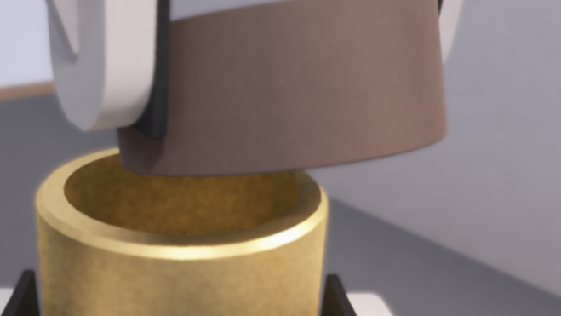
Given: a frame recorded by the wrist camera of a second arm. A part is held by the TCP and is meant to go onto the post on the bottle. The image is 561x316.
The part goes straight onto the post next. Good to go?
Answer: No. Swing the part's tail end 9° right and 10° toward the camera, pivoting on its leading end. Shift the part 12.6 mm left and 2.8 mm toward the camera. Then push it straight on.
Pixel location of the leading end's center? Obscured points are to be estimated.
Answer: (273, 145)
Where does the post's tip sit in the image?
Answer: (181, 180)
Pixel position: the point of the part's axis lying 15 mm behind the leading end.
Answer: (261, 37)
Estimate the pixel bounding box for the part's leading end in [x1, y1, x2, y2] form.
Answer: [121, 123, 446, 177]
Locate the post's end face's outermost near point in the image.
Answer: (162, 246)
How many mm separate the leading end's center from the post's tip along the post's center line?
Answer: 4.9 mm
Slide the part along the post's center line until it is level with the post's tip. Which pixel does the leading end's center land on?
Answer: (271, 178)
